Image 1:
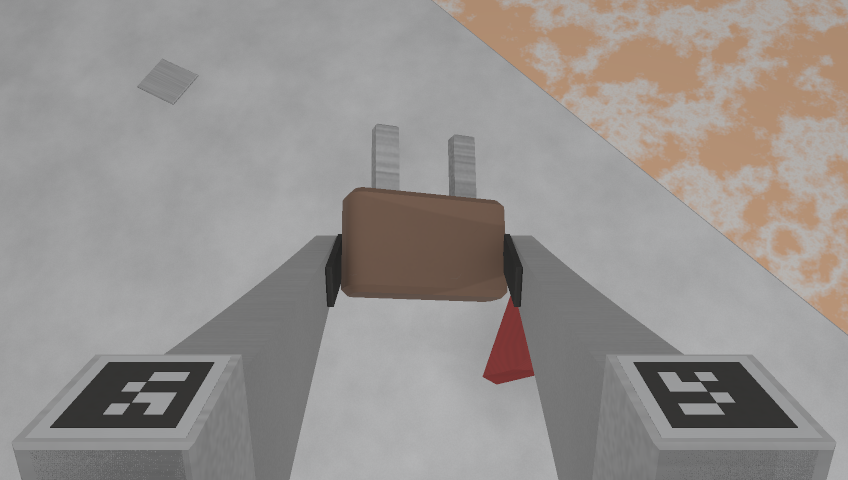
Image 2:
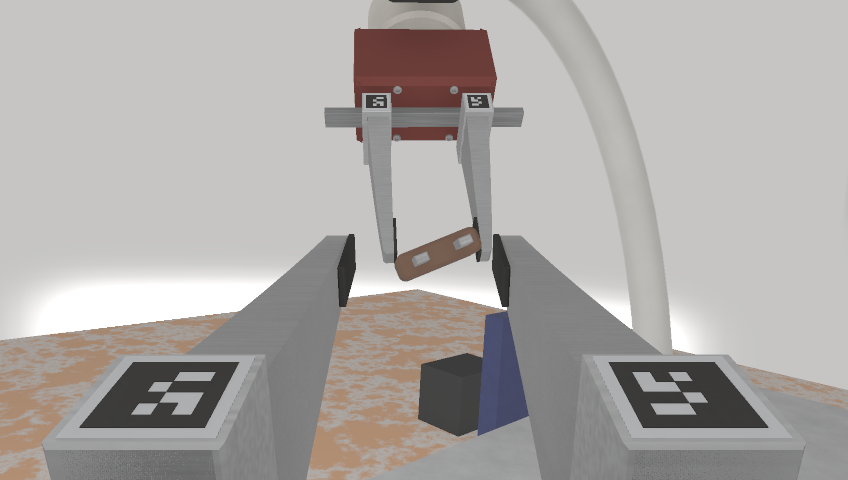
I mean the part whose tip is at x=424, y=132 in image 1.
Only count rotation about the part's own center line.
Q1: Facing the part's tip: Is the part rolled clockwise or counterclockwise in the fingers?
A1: Counterclockwise
